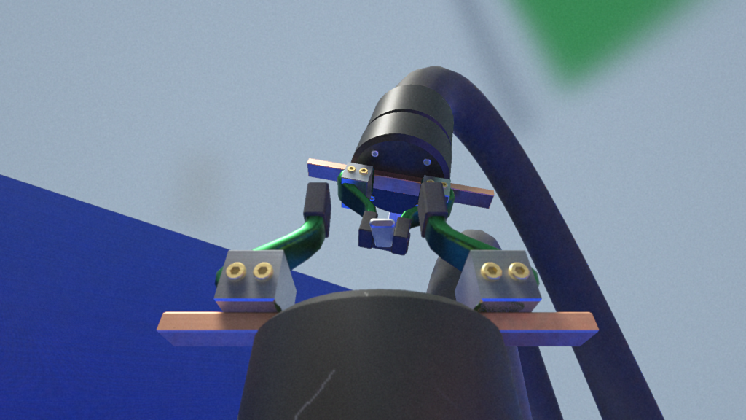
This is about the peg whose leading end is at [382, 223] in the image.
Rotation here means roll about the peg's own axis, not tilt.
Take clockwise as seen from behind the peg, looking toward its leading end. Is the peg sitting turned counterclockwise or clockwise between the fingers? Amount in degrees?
clockwise, 11°
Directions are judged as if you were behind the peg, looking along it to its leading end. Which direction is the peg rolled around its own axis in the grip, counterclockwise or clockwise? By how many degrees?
clockwise, 11°
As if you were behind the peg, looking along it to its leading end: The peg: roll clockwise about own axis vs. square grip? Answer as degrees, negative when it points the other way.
11
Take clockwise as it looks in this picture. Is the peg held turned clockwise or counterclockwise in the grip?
counterclockwise
